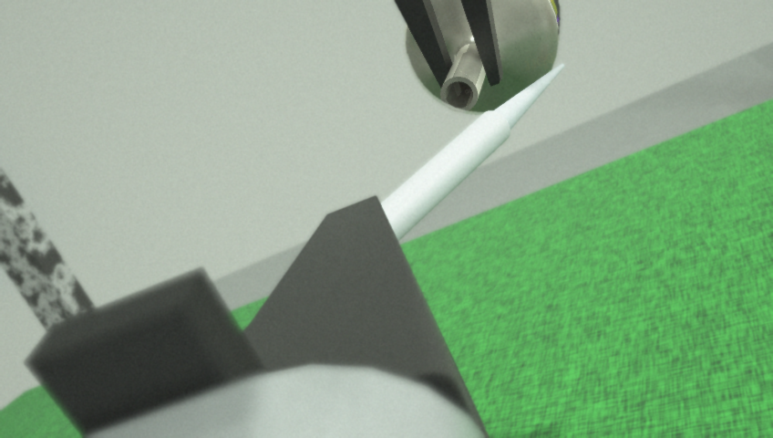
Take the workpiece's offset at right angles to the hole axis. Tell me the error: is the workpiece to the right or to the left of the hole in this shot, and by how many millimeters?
To the right, 27.3 millimeters
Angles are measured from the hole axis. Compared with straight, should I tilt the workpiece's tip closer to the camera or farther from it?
Farther from the camera.
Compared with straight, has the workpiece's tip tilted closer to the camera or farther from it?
Closer to the camera.
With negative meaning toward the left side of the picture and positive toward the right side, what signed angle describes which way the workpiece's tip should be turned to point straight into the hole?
-25.3°
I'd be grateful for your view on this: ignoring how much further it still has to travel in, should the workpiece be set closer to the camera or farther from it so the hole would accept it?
farther
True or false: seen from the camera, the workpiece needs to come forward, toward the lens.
False
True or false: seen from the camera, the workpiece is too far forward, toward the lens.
True
